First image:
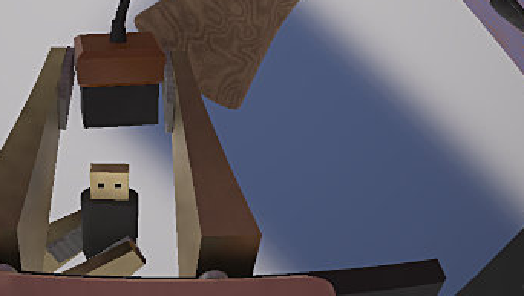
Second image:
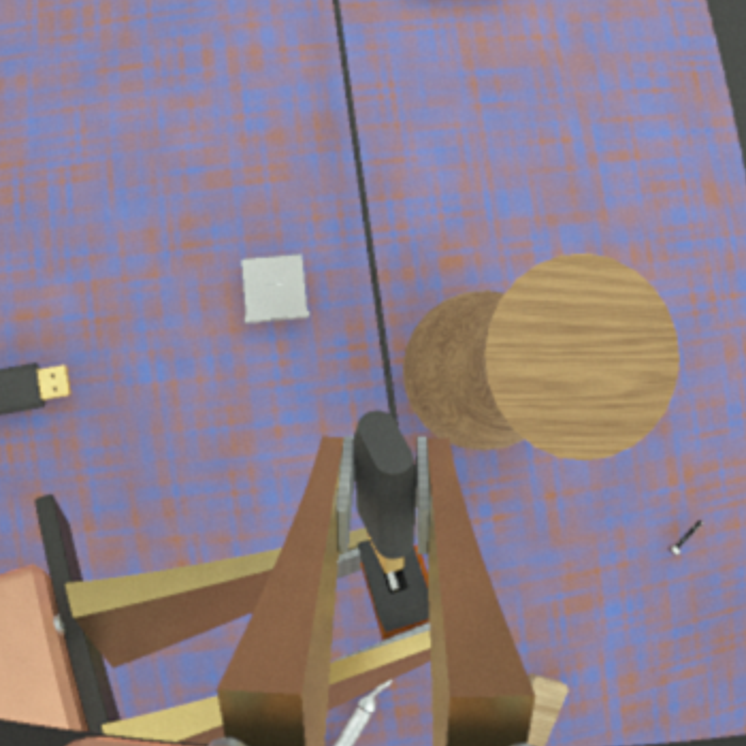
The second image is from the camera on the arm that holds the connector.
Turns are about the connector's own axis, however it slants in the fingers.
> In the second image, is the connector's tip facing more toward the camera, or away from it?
away

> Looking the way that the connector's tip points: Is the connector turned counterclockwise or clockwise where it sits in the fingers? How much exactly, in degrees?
24° counterclockwise

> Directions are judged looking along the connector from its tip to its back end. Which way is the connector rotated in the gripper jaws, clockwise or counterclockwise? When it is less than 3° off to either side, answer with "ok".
clockwise
